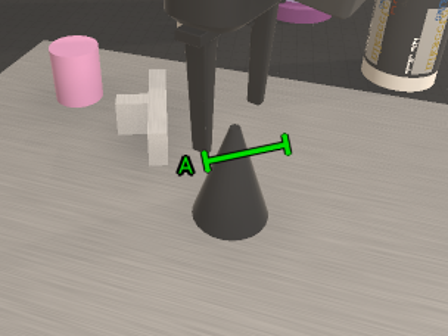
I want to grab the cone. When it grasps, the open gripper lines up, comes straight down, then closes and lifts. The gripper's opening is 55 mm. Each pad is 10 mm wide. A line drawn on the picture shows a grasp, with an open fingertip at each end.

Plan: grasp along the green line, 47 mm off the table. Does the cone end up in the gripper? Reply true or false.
true
